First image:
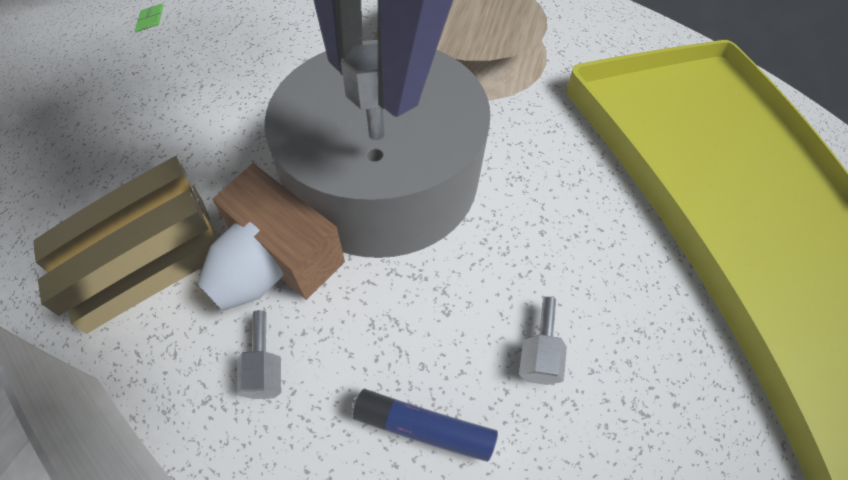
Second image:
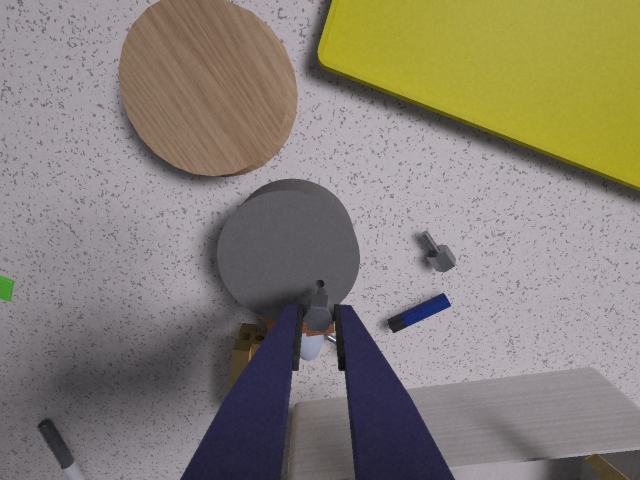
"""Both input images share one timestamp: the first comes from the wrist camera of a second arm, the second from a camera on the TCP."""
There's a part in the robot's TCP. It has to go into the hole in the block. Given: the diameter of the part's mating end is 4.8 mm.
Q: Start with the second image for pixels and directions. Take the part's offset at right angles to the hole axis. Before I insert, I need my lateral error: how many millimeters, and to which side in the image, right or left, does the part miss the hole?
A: 1 mm, right
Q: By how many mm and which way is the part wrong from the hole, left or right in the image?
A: 1 mm right
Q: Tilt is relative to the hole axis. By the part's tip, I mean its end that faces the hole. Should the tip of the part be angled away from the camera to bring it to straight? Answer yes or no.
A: no
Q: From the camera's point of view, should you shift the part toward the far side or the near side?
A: The far side
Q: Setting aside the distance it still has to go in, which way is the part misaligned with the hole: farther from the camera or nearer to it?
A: Nearer
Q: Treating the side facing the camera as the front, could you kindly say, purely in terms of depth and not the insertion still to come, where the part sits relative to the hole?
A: In front of it
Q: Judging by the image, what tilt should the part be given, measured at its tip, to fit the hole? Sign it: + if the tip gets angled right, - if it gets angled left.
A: -4°
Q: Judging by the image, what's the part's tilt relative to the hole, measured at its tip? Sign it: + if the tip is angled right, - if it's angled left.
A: 4°
